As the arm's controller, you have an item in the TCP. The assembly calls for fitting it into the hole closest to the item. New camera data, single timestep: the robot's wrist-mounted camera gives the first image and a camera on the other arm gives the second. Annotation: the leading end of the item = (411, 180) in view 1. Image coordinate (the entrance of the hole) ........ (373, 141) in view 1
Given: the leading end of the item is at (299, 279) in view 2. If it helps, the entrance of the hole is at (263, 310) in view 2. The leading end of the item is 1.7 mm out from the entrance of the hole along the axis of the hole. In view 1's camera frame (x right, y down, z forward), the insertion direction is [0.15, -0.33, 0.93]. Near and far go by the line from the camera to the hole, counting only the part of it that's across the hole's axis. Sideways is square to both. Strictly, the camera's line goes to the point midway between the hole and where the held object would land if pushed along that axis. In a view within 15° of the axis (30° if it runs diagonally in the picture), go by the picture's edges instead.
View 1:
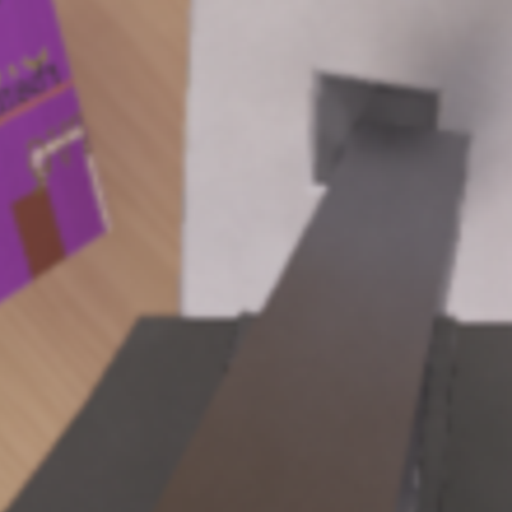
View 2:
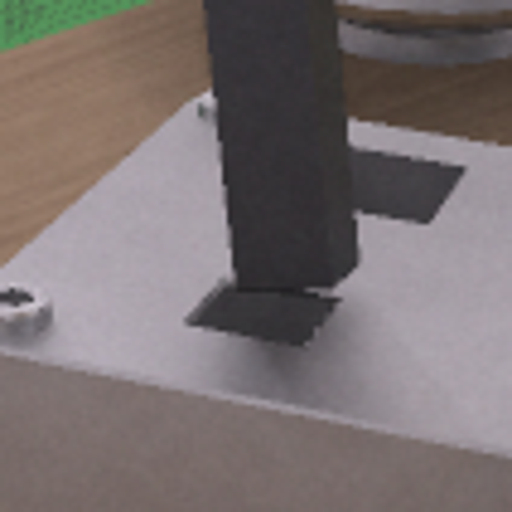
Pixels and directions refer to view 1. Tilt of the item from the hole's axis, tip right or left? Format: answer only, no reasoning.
left

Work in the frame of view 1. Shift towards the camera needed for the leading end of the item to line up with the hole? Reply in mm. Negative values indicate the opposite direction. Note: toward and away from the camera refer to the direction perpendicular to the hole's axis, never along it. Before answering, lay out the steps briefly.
View 1: tip at (411, 180), hole at (373, 141)
View 2: tip at (299, 279), hole at (263, 310)
Let g be the gap along the axis, d the offset away from view 1's camera, and s the offset to the right in view 1
s ≈ 4.1 mm
In view 1 it looks 0.9 mm out along the axis: 0.46 g + 0.89 d - 0.03 s = 0.9
In view 2 it looks 2.8 mm out along the axis: 0.91 g - 0.27 d + 0.32 s = 2.8
Solving: g = 1.7 mm, d = 0.3 mm
Answer: 0.3

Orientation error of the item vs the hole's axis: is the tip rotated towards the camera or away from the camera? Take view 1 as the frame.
away

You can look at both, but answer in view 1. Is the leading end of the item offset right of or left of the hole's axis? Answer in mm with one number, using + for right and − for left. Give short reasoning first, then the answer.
Tip at (411, 180), hole at (373, 141)
Gap along the axis ≈ 1.7 mm
Pushed straight in, it lands at (416, 171)
Its miss has a component of 52.2 px right
Scale that way ≈ 12.61 px/mm
Offset = 52.2 / 12.61 = 4.1 mm
Answer: 4.1
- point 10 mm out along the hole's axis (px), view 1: (339, 193)
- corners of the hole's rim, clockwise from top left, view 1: (317, 74), (439, 95), (428, 208), (309, 186)
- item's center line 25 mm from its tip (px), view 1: (383, 264)
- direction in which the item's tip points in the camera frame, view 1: [-0.01, -0.15, 0.99]
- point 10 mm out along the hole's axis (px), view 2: (270, 200)
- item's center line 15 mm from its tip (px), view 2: (281, 104)
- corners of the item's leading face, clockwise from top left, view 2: (235, 293), (266, 269), (360, 266), (333, 290)
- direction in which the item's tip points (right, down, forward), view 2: [0.09, 0.96, 0.28]
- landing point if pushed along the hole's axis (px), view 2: (297, 298)
